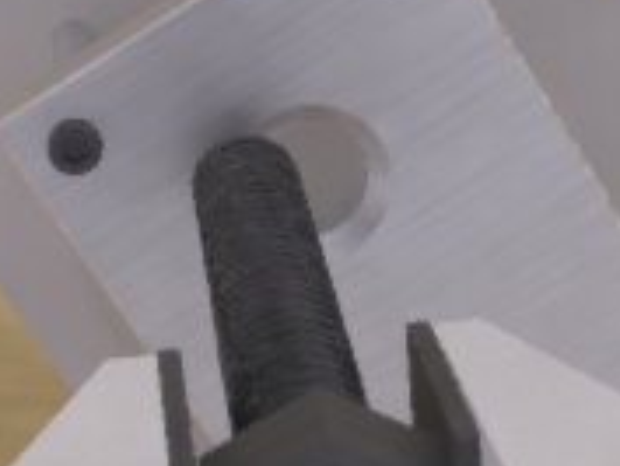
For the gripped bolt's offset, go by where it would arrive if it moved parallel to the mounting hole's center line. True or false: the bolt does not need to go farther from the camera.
False
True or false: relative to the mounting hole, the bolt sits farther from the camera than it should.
False
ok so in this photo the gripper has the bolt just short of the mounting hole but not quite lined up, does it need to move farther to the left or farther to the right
farther to the right
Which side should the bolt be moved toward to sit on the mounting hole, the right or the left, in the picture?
right
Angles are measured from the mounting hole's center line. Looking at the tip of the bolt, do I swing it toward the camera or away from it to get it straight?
Away
